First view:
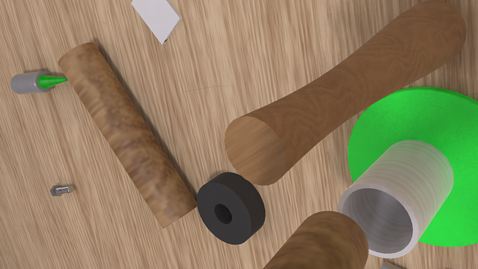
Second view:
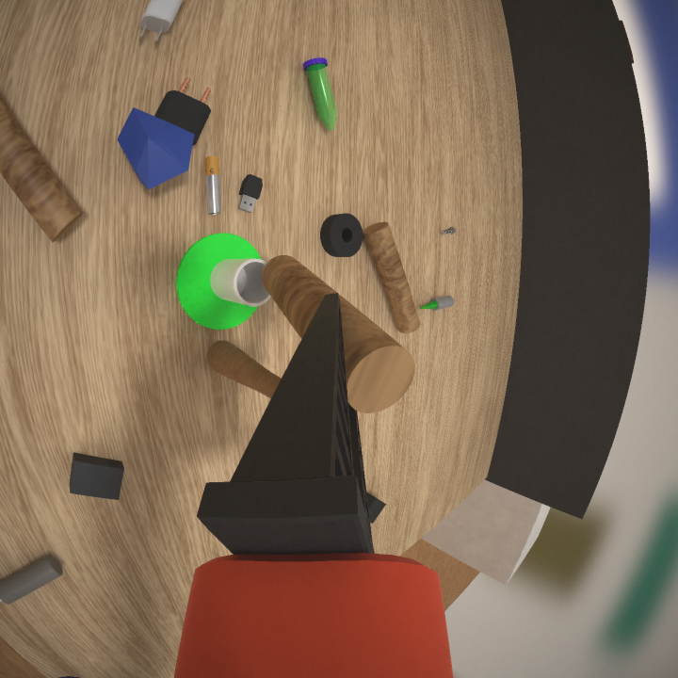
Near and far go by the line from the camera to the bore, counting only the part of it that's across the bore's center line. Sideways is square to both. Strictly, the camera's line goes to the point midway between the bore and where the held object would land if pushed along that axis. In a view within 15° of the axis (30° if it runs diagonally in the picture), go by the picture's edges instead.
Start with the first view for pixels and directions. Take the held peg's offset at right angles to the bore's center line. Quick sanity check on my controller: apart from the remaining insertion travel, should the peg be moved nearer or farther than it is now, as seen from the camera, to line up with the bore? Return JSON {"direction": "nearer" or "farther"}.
{"direction": "nearer"}

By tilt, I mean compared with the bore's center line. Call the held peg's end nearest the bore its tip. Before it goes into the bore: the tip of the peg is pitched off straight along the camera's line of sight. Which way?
Away from the lens

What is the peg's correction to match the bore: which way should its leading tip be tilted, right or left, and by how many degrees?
Right, 5 degrees

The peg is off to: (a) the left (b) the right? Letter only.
a

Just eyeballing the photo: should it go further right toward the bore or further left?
It should go further right.
